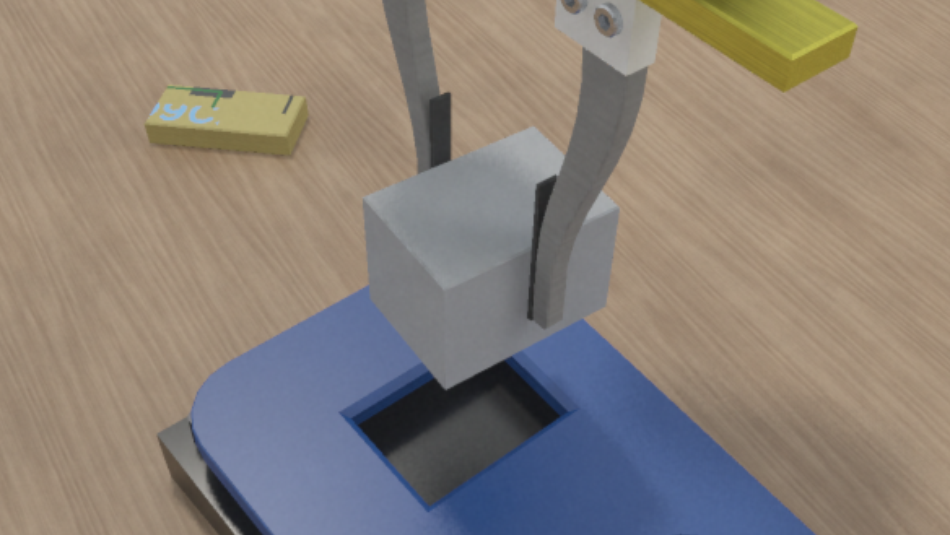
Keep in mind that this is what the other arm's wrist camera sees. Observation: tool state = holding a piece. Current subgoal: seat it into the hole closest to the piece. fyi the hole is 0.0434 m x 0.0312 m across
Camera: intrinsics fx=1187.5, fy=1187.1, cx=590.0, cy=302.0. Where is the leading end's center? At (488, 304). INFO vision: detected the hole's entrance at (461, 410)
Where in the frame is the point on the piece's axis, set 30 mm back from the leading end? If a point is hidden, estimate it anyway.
(492, 206)
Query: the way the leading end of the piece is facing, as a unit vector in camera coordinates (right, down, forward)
[-0.09, 0.67, 0.74]
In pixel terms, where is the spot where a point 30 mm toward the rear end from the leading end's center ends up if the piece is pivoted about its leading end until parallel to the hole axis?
(495, 209)
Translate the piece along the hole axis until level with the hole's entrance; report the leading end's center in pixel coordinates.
(481, 401)
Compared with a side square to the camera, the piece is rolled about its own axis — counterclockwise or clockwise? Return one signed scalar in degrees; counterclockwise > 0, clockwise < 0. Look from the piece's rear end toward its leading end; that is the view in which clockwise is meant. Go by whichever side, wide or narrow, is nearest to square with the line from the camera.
35.7
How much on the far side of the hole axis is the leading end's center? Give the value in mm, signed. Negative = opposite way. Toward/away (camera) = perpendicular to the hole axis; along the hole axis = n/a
2.9
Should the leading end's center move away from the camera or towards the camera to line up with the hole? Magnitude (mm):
Towards, 2.9 mm
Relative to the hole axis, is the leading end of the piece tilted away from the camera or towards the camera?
Towards
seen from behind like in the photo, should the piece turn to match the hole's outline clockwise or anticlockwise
anticlockwise
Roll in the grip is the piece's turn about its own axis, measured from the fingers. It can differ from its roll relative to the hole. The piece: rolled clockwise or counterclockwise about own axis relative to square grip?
Clockwise
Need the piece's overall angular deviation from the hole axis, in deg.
2.3°
